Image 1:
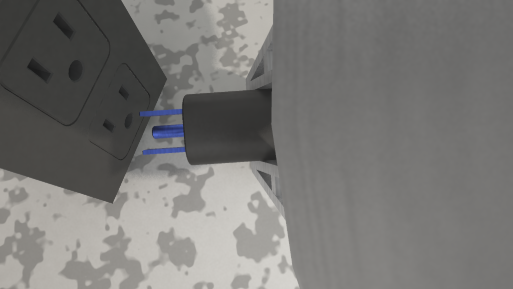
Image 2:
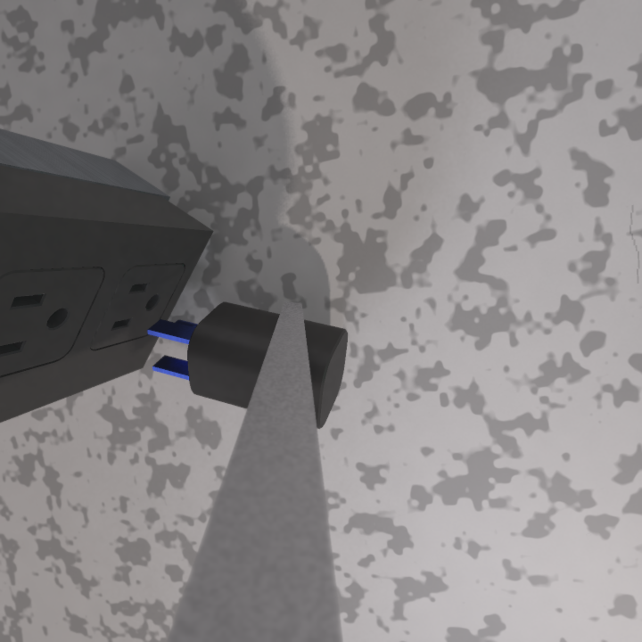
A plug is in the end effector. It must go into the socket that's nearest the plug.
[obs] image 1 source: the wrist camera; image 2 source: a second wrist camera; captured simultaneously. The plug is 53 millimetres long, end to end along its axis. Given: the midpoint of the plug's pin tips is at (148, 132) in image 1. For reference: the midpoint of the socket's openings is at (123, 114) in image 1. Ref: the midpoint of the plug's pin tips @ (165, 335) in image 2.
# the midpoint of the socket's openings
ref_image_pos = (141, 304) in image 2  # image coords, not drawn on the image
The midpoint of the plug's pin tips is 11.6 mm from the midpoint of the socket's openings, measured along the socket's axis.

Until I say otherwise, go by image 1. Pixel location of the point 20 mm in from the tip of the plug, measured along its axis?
(204, 129)
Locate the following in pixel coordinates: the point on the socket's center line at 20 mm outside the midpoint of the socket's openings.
(174, 130)
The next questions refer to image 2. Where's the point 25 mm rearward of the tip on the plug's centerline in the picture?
(241, 355)
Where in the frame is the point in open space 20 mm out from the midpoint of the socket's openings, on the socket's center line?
(193, 341)
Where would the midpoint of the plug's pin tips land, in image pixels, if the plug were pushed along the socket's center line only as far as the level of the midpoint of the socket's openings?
(135, 314)
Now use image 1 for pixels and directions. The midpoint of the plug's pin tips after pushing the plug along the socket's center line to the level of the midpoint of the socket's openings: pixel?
(118, 123)
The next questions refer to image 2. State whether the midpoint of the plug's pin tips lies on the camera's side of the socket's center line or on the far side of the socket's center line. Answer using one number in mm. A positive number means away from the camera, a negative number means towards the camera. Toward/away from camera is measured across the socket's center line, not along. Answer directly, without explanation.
1.4
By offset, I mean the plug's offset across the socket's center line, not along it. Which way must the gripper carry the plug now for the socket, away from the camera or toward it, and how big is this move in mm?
Toward the camera, 1.4 mm.
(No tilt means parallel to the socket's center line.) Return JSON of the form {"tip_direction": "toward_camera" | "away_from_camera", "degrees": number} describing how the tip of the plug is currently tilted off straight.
{"tip_direction": "away_from_camera", "degrees": 10}
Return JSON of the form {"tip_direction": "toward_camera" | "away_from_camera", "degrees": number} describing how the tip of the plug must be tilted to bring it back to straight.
{"tip_direction": "toward_camera", "degrees": 10}
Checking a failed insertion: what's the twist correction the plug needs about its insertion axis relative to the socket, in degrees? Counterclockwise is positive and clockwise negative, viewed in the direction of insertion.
-20°
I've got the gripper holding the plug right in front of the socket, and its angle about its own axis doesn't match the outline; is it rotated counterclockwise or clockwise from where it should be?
It's rotated 20° counterclockwise from where it should be.
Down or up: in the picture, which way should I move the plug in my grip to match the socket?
up
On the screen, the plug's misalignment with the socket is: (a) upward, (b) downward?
(b) downward
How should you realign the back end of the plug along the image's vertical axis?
Tilt it down
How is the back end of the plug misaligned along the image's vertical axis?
Tilted up
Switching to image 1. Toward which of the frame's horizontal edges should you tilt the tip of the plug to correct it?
Toward the top edge
